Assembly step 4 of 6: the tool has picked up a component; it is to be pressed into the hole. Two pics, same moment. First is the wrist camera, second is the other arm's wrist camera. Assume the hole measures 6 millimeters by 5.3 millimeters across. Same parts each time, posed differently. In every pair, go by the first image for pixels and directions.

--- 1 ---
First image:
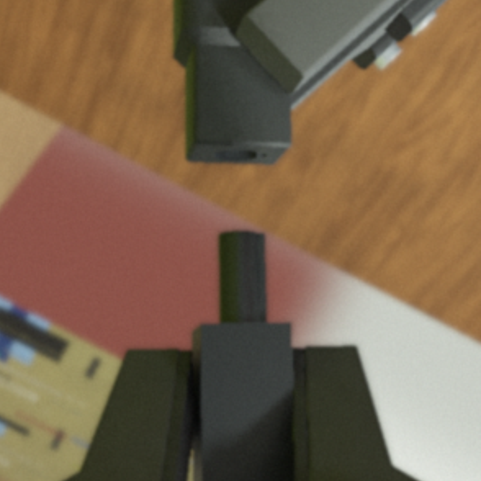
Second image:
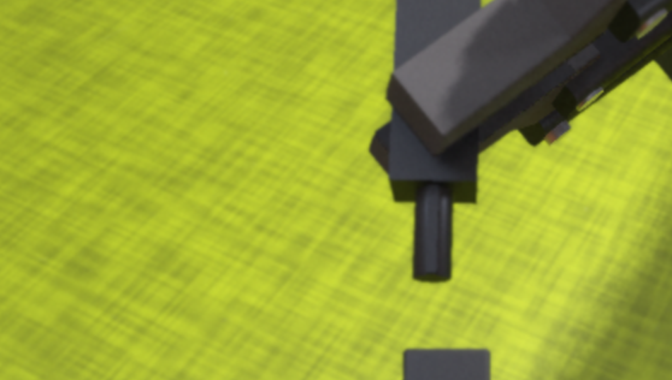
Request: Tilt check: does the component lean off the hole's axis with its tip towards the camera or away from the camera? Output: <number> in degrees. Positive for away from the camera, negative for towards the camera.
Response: +0.7
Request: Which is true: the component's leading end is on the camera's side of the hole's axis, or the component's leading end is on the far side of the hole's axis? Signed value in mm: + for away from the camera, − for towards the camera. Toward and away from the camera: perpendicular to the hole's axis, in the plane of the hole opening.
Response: +2
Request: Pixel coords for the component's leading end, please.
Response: x=238, y=233

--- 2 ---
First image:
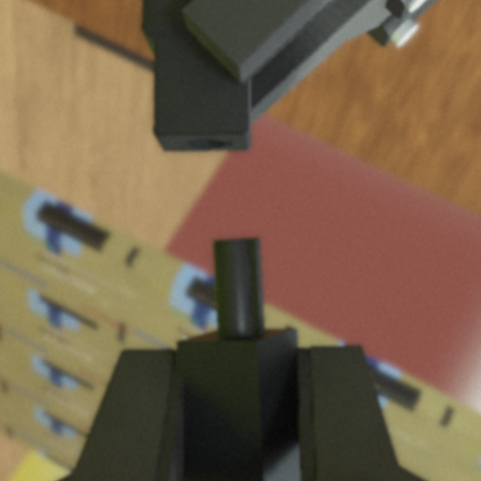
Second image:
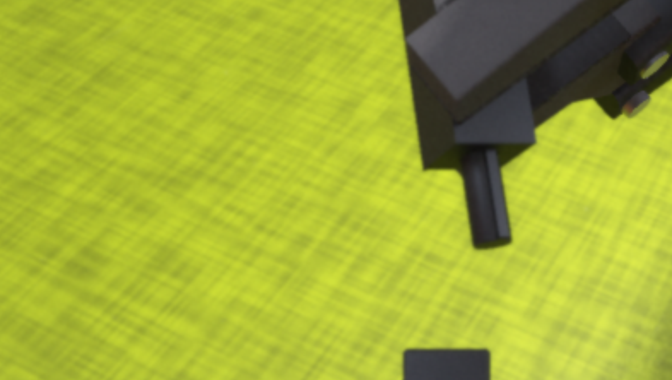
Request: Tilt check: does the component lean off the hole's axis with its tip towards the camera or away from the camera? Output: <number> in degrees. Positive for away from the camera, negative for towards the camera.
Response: -8.6
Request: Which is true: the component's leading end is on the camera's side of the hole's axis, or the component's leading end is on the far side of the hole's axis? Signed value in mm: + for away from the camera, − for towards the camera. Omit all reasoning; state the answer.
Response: -5
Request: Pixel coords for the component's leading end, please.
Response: x=233, y=238

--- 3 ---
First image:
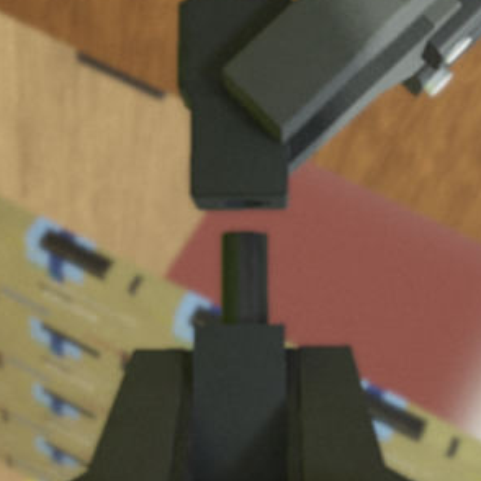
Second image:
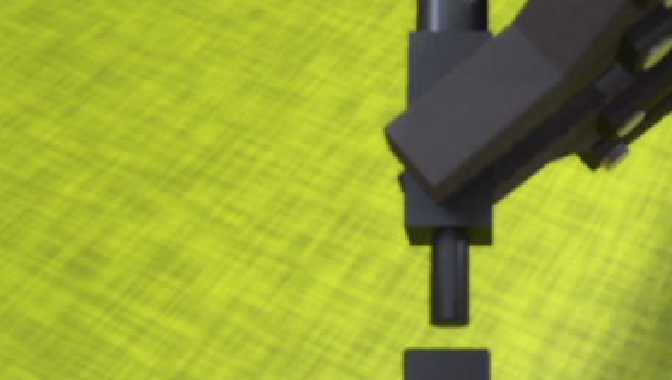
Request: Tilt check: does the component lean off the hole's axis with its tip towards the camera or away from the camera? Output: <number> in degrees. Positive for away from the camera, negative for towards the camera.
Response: 0.0
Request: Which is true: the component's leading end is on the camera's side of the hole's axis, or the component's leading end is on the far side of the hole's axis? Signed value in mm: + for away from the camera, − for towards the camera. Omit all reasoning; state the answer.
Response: 0
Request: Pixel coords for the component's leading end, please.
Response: x=240, y=233

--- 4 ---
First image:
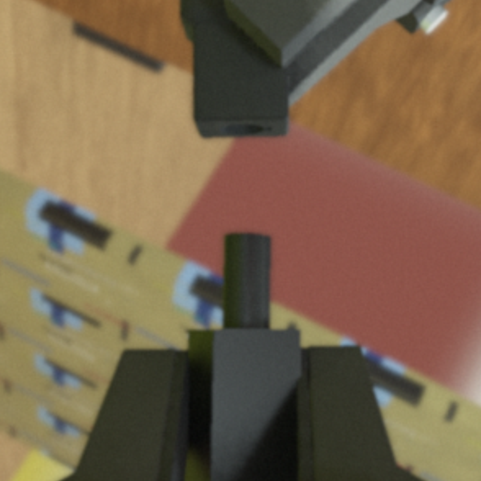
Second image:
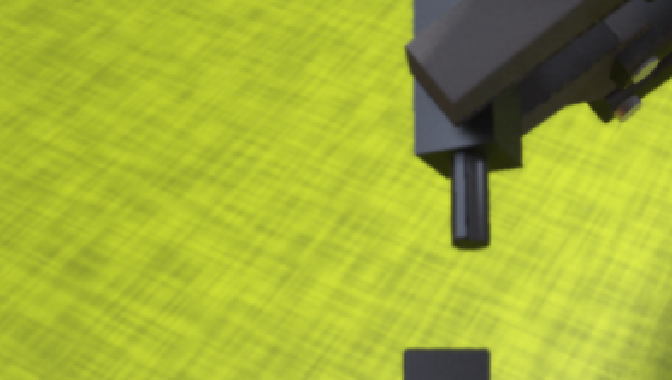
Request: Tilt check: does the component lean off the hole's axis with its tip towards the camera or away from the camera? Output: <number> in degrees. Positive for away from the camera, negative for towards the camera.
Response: -1.5
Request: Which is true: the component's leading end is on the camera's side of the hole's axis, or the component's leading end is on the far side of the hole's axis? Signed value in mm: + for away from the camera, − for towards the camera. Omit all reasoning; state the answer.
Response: -2
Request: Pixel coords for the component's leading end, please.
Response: x=244, y=234

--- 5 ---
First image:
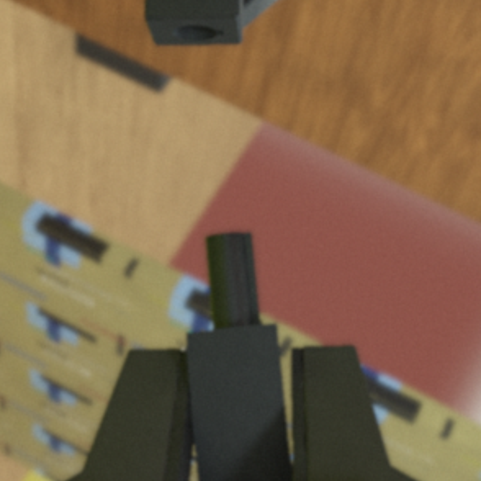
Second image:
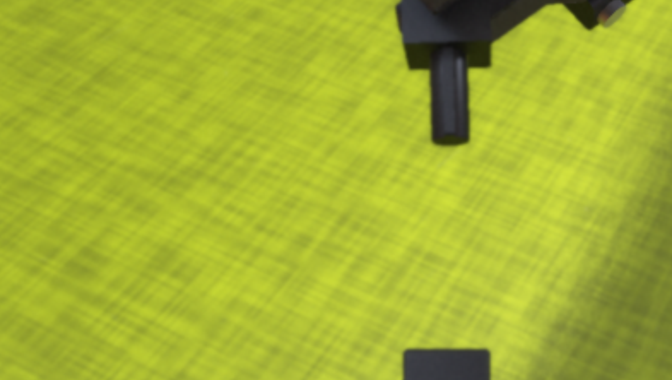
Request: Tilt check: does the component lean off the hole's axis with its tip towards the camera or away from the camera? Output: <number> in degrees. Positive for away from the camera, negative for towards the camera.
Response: -1.5
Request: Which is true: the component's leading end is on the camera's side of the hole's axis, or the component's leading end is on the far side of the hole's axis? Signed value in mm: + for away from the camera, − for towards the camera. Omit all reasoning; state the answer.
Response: 0
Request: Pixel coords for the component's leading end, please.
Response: x=225, y=234
